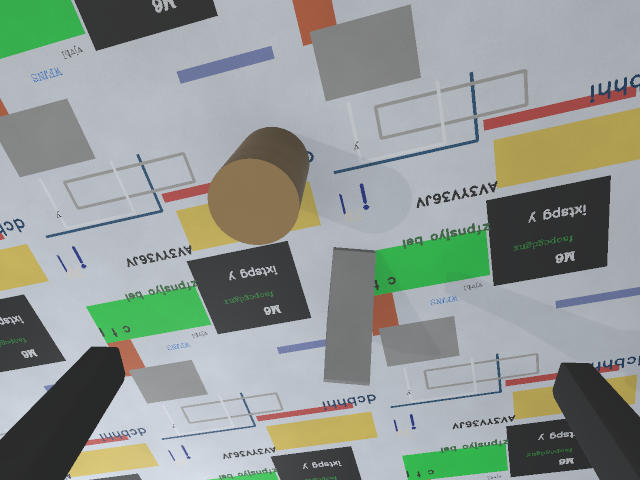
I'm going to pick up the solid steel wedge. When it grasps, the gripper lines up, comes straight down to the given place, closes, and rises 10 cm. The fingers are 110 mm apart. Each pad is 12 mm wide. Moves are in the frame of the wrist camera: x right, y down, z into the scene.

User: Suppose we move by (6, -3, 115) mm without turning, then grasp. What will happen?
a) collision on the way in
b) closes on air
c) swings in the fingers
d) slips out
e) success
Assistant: e
